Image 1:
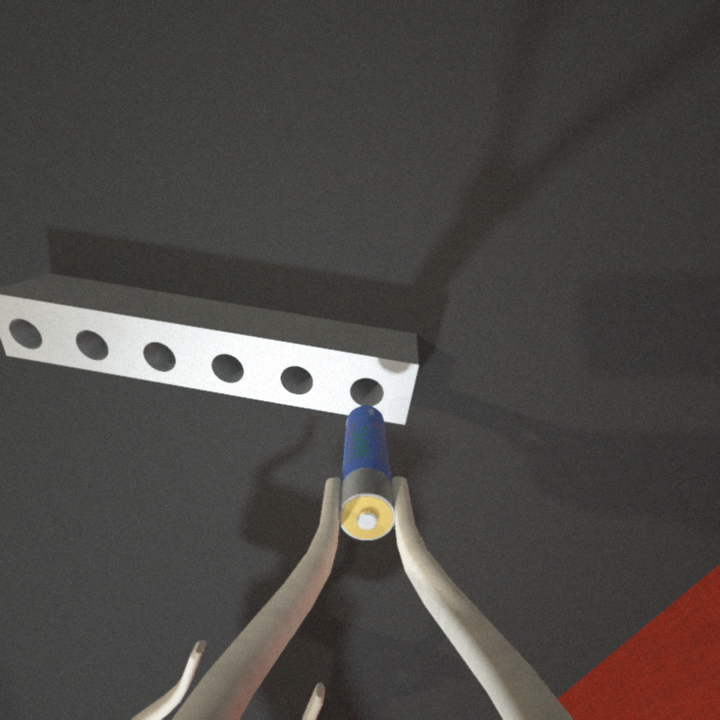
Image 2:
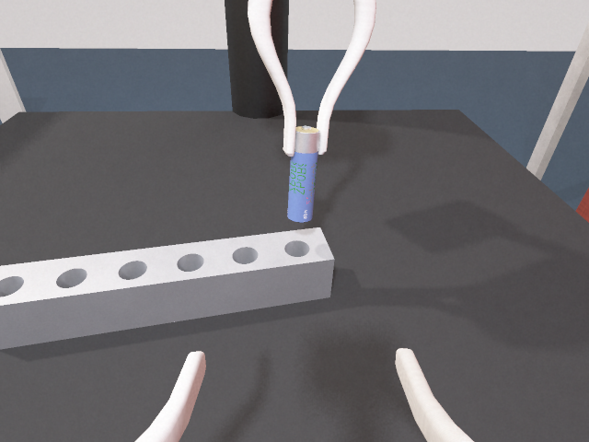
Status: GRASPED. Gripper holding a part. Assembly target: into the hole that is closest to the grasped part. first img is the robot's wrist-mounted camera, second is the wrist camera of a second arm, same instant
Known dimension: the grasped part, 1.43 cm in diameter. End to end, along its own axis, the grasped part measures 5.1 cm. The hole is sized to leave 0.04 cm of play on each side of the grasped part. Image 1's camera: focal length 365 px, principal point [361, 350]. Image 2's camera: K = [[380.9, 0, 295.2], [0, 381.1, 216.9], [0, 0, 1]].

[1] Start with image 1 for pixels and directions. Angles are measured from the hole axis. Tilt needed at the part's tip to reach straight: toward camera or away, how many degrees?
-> Toward, 10°
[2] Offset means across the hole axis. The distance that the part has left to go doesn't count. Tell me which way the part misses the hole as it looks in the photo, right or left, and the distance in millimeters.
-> Right, 1.4 millimeters
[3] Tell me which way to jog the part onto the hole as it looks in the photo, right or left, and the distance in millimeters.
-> Left, 1.4 millimeters
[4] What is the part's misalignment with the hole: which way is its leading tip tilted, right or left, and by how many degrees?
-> Left, 5 degrees
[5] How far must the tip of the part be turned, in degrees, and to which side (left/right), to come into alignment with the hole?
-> 5 degrees, right
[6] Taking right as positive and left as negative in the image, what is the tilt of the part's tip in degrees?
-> -5°
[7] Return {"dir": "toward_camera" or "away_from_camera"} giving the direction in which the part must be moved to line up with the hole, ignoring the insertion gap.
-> {"dir": "away_from_camera"}
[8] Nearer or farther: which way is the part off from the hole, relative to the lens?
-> Nearer
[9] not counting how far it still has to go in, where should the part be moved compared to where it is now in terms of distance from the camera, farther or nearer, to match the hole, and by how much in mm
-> farther, 1.2 mm
